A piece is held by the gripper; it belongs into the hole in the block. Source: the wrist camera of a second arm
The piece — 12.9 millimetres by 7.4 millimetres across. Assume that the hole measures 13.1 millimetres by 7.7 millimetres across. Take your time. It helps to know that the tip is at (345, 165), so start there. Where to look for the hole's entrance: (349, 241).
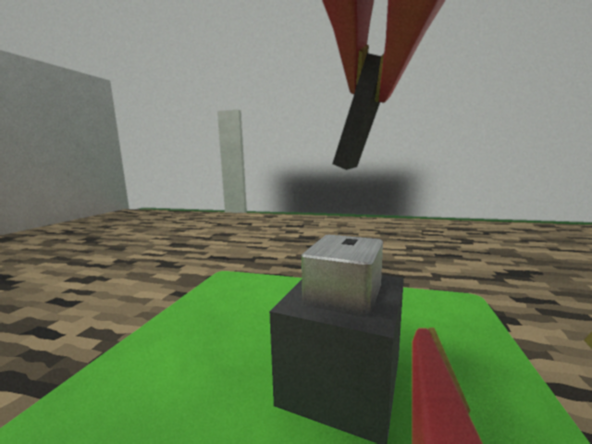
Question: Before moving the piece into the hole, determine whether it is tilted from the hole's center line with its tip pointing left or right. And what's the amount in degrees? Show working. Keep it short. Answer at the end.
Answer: Tip at (345, 165)
30 mm back along its center line: (368, 97)
If it were straight, that would be at (346, 96)
The difference has a component of 21.7 px right
At about 2.4 px/mm, that's 21.7 / 2.4 = 9.0 mm
Its back end leans asin(9.0 / 30) = 17° that way, so its tip points left
Final answer: left, 17°
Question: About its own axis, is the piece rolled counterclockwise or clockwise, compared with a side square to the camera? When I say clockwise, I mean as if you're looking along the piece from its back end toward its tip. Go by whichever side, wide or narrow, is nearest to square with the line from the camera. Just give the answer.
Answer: clockwise
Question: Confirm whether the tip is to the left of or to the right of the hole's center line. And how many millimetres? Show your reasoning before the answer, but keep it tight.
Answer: Tip at (345, 165), hole at (349, 241)
Gap along the axis ≈ 45.3 mm
Pushed straight in, it lands at (343, 258)
Its miss has a component of 6.0 px left
Scale that way ≈ 1.87 px/mm
Offset = 6.0 / 1.87 = 3.2 mm
Final answer: left, 3.2 mm
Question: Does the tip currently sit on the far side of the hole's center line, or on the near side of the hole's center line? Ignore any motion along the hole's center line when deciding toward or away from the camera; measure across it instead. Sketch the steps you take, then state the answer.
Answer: Tip at (345, 165), hole at (349, 241)
Gap along the axis ≈ 45.3 mm
Pushed straight in, it lands at (343, 258)
Its miss has a component of 17.2 px to the near side
Scale that way ≈ 0.57 px/mm
Offset = 17.2 / 0.57 = 30.2 mm
Final answer: near side
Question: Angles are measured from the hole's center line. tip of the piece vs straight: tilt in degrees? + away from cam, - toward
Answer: +12°
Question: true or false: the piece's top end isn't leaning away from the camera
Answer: true
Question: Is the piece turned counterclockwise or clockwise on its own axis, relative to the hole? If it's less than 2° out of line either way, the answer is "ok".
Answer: clockwise
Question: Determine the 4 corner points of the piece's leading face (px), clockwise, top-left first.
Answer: (331, 164), (343, 161), (357, 167), (346, 170)
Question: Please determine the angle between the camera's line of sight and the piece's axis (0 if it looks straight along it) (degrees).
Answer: 77°
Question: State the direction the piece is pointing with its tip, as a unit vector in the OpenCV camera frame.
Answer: [-0.24, 0.86, 0.44]
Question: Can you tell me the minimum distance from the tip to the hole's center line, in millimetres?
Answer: 30.4 mm
